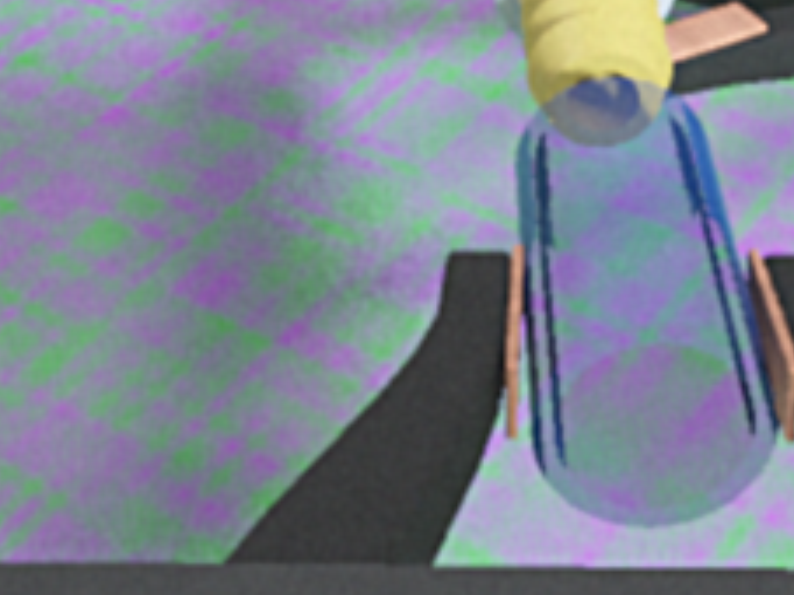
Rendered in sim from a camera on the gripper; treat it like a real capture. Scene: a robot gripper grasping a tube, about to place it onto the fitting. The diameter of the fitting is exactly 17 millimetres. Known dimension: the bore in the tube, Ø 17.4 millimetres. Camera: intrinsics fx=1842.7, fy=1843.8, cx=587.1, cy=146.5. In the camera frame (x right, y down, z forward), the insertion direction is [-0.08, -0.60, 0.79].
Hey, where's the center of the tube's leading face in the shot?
(613, 164)

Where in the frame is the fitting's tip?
(603, 101)

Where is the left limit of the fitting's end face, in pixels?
(546, 110)

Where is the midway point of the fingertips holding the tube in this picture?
(634, 277)

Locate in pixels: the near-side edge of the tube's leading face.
(599, 77)

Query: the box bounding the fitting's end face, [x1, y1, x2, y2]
[545, 53, 661, 147]

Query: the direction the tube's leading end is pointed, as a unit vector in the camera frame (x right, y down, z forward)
[-0.06, -0.46, 0.89]

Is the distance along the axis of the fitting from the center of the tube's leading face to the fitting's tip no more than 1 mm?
No

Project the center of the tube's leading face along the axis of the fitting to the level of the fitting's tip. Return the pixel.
(603, 102)

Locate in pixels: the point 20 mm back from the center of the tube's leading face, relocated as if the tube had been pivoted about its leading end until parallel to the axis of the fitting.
(631, 286)

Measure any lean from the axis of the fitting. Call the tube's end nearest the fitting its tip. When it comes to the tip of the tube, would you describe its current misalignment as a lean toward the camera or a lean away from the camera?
Away

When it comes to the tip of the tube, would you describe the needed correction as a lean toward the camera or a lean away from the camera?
Toward
